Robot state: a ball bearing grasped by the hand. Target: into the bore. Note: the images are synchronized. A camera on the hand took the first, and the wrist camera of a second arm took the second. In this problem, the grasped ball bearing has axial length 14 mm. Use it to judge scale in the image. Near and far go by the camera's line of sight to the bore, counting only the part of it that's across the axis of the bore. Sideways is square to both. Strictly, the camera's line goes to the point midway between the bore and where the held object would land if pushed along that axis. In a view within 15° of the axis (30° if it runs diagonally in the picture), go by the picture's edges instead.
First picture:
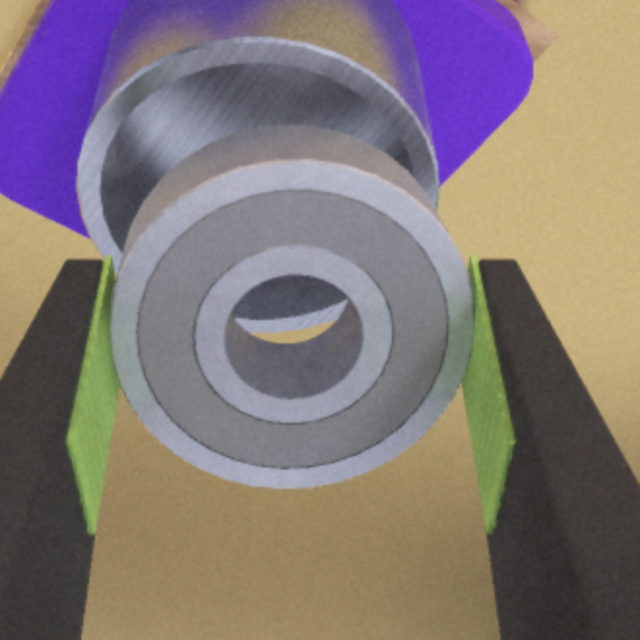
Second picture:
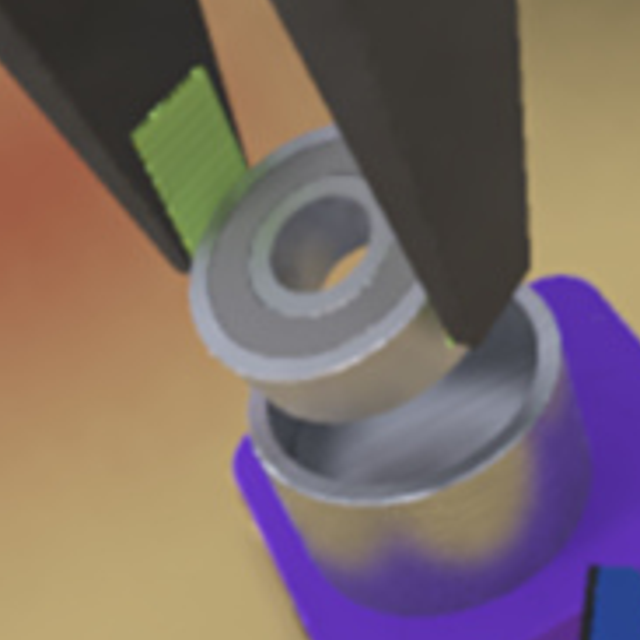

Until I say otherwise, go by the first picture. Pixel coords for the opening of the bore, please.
(258, 205)

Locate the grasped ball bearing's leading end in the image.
(287, 287)

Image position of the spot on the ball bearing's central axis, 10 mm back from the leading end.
(292, 323)

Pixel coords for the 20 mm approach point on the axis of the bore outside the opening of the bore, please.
(254, 310)

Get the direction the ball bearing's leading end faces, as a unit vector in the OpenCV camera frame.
[-0.06, -0.45, 0.89]

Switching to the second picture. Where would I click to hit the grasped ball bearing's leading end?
(367, 291)

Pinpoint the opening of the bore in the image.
(402, 371)

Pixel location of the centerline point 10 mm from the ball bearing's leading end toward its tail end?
(333, 256)

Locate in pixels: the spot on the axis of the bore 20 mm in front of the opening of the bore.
(364, 274)

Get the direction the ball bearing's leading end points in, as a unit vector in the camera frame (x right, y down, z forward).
[0.31, 0.50, 0.81]

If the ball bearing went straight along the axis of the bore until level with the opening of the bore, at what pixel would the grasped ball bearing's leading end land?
(391, 351)

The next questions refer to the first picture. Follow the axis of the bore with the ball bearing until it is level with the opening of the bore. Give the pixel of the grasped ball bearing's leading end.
(287, 223)

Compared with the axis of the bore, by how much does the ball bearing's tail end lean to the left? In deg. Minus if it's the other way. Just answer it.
-2.8

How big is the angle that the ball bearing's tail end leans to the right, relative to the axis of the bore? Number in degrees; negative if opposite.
2.8

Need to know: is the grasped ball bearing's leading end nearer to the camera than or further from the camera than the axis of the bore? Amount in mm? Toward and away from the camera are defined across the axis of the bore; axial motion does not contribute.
2.8 mm further

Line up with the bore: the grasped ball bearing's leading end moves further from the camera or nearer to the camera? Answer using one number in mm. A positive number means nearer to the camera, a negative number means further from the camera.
2.8

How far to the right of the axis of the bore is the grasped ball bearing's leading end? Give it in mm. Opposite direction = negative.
3.8

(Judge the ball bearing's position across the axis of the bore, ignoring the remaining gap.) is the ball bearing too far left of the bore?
no

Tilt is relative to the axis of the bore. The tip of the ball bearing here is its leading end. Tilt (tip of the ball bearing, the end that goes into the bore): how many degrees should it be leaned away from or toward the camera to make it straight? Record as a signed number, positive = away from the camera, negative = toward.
-17.4°

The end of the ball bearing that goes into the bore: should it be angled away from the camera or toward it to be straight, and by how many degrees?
Toward the camera, 17.4°

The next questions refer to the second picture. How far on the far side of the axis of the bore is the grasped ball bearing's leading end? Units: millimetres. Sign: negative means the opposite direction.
4.7
